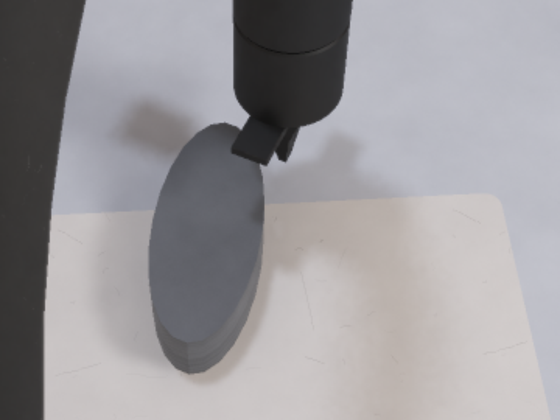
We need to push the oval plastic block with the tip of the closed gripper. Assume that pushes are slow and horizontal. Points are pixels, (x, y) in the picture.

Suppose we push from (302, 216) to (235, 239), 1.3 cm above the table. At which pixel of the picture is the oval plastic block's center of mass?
(207, 243)

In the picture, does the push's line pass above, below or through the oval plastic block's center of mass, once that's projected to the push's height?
Through it

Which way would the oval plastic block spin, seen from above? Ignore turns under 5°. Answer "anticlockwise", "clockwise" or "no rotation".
no rotation
